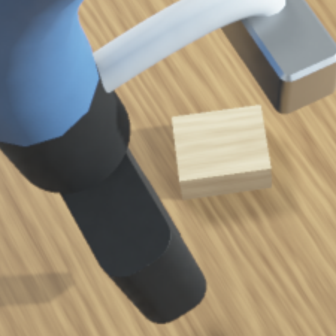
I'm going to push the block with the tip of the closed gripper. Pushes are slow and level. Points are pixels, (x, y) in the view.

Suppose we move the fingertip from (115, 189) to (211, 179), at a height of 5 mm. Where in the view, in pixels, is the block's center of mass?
(221, 152)

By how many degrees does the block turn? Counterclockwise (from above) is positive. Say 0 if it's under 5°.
27
